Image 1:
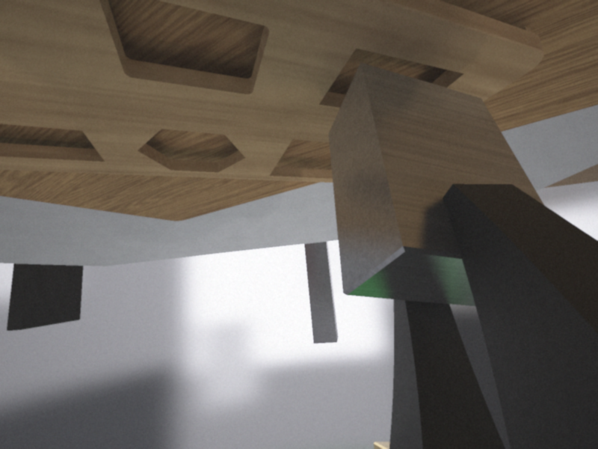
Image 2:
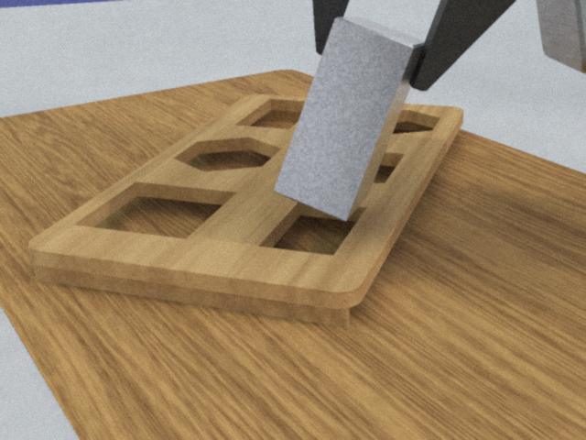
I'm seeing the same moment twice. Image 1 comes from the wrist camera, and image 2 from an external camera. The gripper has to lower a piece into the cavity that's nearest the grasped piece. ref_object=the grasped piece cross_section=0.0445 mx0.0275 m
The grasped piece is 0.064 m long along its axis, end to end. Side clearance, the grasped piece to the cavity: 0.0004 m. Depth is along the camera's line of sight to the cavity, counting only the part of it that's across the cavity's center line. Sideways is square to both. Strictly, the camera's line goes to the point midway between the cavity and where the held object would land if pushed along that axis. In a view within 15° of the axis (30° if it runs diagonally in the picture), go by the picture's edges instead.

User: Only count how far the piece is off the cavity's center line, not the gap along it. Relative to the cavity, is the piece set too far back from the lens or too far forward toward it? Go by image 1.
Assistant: Too far forward toward the lens, 2.3 mm.

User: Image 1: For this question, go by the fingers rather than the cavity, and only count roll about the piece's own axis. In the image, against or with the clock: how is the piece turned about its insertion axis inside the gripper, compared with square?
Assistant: with the clock

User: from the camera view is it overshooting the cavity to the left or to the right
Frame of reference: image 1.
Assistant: to the right

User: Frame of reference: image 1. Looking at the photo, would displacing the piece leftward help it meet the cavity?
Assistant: Yes

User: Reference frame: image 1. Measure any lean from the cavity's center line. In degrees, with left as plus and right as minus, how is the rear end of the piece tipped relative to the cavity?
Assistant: -4°

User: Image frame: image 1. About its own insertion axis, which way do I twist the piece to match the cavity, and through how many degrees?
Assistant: Clockwise, through 3 degrees.

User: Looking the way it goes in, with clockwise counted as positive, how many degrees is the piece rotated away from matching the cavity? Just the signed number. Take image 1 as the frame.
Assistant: -3

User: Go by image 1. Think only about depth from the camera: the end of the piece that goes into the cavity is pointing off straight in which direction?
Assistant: Away from the camera
